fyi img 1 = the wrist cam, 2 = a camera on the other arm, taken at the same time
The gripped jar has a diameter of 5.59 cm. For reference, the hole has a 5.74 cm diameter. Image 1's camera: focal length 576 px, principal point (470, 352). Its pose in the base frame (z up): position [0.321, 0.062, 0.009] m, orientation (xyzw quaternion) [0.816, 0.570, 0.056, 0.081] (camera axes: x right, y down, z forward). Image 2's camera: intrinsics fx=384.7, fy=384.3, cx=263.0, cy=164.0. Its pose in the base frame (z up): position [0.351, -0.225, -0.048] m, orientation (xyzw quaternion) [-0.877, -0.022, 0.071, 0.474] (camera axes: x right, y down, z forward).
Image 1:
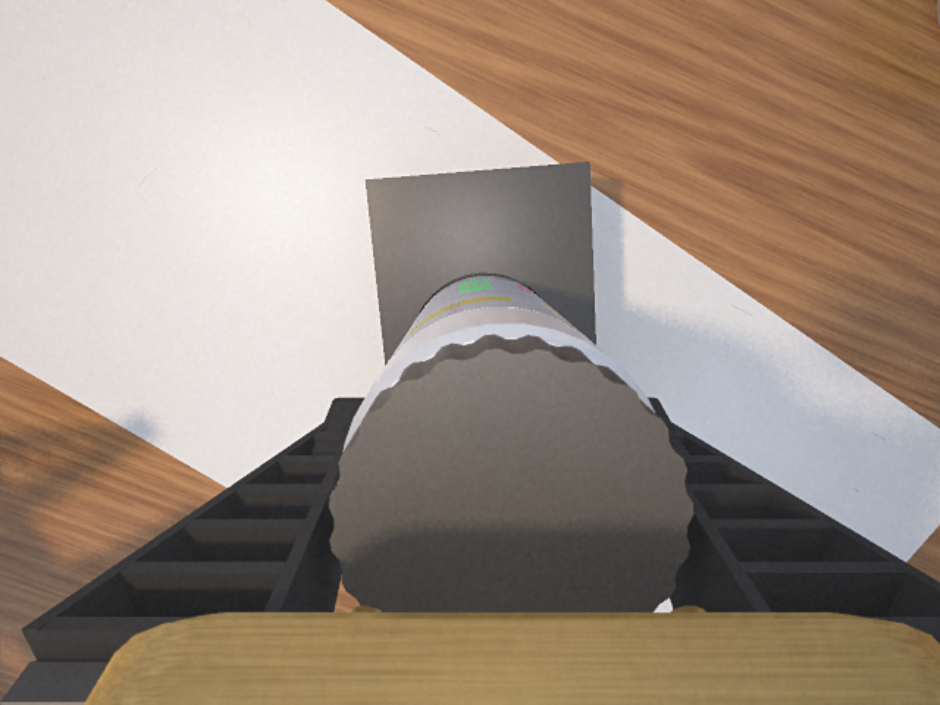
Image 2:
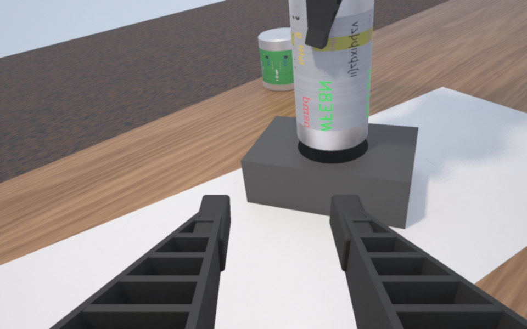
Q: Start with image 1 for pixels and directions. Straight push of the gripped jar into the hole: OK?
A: Yes. It's lined up and straight, so guide it straight in.
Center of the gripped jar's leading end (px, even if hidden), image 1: (485, 350)
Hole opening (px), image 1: (484, 346)
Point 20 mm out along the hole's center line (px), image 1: (486, 357)
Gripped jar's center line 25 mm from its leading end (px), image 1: (487, 365)
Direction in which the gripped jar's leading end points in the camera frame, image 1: [0.00, -0.19, 0.98]
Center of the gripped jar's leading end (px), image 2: (332, 134)
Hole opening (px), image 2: (332, 144)
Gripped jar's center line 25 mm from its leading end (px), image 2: (331, 106)
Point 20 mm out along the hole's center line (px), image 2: (332, 123)
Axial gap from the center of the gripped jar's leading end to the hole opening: 9.7 mm
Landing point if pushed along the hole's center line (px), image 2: (332, 144)
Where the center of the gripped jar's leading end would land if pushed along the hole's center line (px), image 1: (484, 346)
